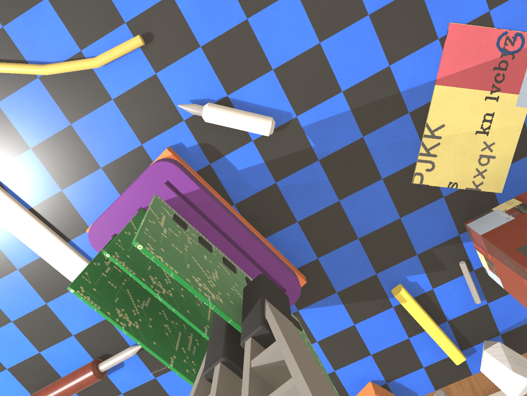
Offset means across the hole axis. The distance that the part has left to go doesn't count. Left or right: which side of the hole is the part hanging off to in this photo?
right
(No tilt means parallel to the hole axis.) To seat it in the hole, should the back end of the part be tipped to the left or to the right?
left
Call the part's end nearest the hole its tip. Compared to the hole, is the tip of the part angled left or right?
Left.
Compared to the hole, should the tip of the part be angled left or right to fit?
Right.
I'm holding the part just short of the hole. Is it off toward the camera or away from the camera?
It's off toward the camera.
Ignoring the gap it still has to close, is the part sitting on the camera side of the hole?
Yes
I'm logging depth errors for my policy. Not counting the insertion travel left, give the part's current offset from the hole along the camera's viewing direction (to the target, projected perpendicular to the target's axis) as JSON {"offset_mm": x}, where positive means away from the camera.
{"offset_mm": -2.5}
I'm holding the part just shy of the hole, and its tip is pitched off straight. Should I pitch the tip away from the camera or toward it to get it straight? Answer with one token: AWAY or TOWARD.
TOWARD
